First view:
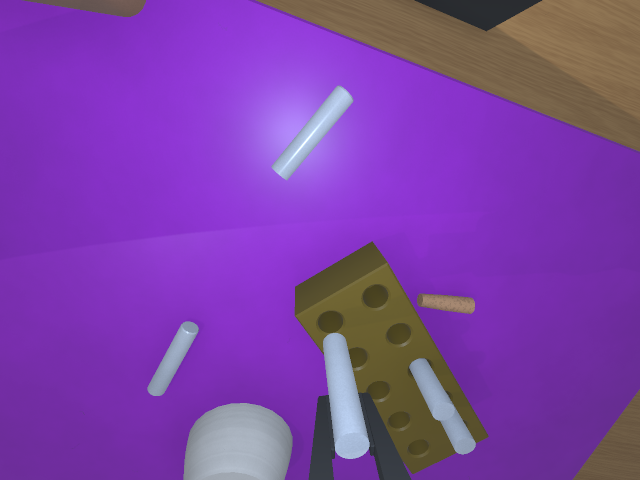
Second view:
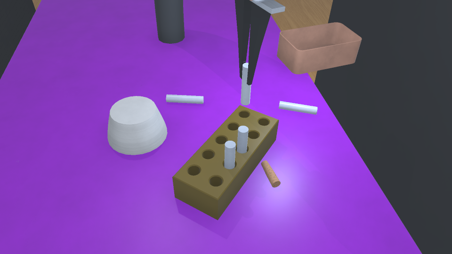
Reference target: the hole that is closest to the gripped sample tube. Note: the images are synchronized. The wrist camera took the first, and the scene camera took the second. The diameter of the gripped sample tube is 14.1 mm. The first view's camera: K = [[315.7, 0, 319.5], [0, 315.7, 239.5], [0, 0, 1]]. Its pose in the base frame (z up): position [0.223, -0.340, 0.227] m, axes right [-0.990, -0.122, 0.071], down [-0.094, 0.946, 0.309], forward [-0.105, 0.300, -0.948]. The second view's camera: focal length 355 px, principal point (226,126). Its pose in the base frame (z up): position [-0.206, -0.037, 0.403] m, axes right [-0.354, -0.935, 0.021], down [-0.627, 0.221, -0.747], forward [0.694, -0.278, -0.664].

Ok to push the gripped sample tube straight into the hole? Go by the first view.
Yes. It's lined up and straight, so push it straight in.
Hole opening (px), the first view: (330,323)
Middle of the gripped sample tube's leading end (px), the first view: (334,342)
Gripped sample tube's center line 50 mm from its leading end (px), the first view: (346,410)
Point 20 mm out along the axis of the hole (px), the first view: (334,341)
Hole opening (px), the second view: (244,113)
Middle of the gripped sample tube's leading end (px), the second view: (245,102)
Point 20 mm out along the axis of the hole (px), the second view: (244,103)
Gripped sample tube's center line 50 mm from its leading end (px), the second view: (246,75)
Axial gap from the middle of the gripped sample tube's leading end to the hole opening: 21.5 mm
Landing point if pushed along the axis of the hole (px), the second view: (244,113)
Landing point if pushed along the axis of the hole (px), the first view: (330,322)
